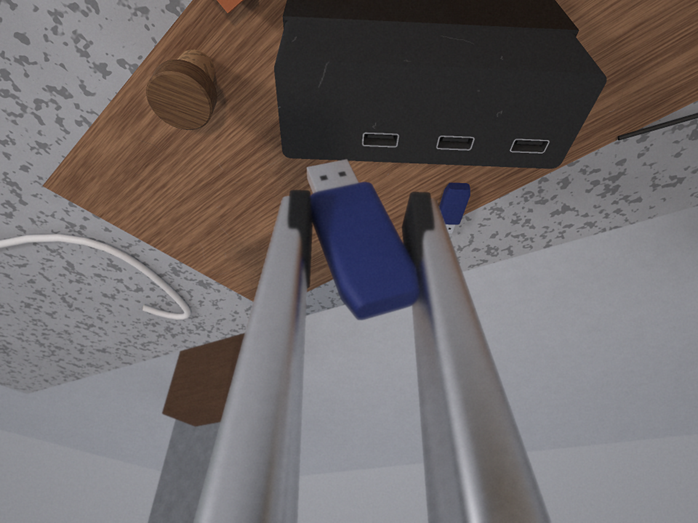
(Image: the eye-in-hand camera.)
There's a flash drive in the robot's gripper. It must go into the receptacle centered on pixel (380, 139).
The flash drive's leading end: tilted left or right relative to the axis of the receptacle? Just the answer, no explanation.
Left

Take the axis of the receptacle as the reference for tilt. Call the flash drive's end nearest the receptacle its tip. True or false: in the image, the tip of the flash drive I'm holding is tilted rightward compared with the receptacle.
False

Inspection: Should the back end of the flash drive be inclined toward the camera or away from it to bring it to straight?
The back end should be inclined 4° toward the camera.

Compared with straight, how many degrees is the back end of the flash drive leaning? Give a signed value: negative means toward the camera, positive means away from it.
+4°

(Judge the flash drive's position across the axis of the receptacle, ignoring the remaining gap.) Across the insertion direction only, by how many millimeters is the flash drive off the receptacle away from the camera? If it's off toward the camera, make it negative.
-17.3 mm

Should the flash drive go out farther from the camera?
Yes

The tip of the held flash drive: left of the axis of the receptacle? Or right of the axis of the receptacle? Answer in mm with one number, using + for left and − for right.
17.2

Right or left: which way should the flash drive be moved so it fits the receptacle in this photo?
right

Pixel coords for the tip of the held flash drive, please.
(327, 168)

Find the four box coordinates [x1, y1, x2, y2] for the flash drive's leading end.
[306, 158, 347, 178]

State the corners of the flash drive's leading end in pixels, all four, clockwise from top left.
(306, 166), (347, 158), (346, 170), (307, 178)

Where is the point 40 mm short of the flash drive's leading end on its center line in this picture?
(377, 281)

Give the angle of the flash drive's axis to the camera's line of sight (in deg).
44°

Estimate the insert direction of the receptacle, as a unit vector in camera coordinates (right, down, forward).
[0.01, -0.78, 0.63]

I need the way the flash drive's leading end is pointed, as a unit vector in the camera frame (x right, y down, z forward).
[-0.31, -0.77, 0.55]

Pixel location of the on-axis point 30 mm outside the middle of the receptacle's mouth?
(383, 194)

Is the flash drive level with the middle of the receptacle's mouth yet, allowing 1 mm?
No

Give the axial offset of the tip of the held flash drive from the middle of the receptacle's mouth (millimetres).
38.0 mm

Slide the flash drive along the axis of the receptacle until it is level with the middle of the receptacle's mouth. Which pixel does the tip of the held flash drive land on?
(331, 97)
